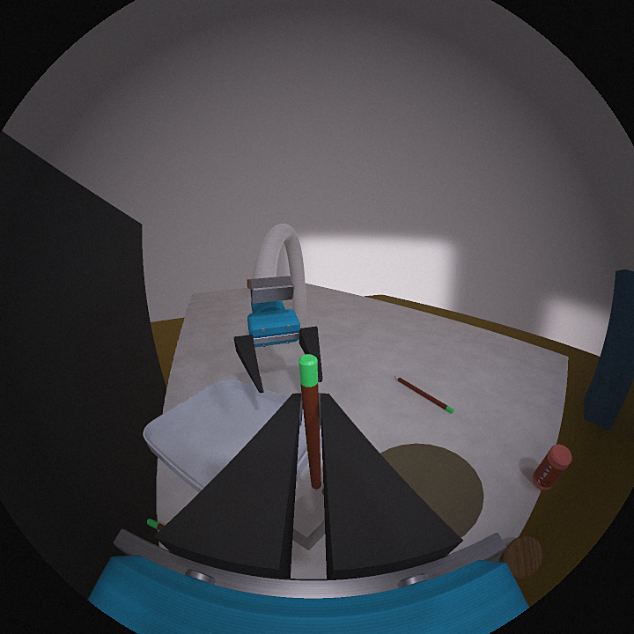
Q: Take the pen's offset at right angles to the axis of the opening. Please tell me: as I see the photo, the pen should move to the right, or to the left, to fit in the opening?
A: To the right
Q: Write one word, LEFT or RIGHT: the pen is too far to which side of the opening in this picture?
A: LEFT
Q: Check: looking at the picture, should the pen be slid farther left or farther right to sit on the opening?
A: Farther right
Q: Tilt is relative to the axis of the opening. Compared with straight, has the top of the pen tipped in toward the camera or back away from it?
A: It has tipped 9 degrees in toward the camera.
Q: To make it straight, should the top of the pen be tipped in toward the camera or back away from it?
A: It should be tipped 9 degrees back away from the camera.
